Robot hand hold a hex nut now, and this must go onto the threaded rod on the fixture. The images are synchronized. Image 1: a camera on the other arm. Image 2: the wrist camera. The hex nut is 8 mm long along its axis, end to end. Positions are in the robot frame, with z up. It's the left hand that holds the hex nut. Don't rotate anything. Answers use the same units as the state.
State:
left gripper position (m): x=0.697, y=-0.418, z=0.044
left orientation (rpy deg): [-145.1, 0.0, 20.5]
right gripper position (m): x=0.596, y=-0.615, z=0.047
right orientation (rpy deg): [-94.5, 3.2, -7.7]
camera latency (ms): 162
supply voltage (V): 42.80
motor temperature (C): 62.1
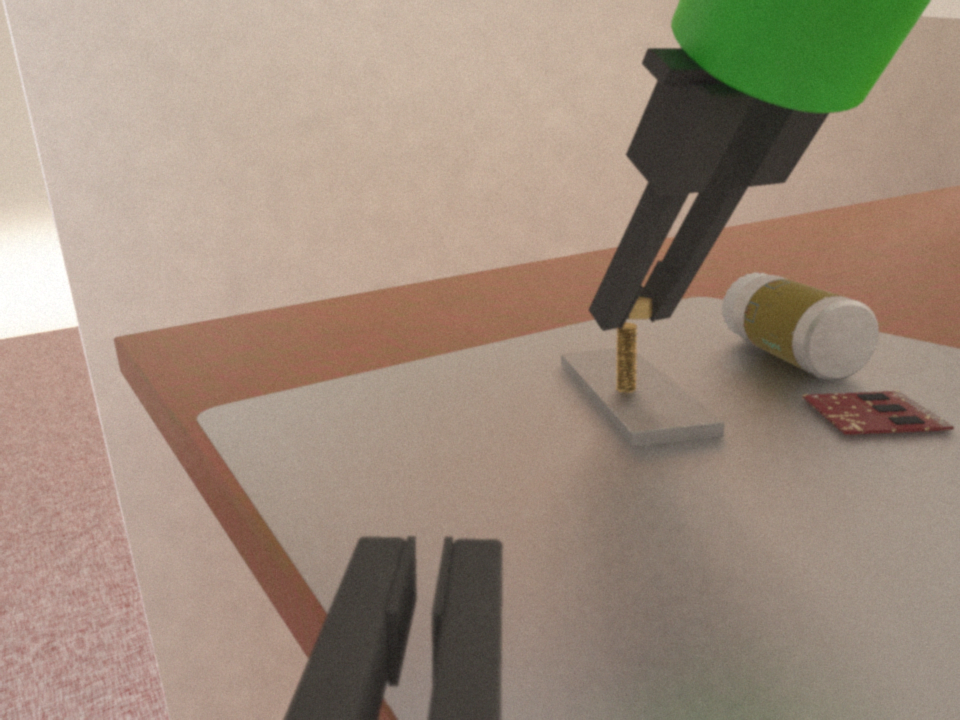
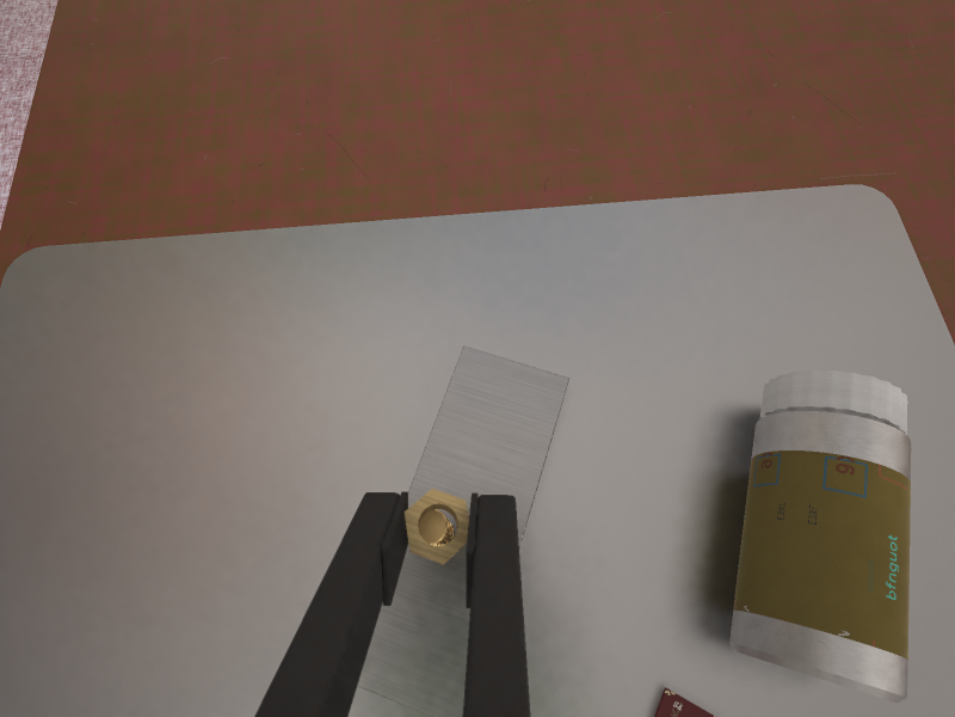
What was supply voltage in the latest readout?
42.80 V
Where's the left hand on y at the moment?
-0.418
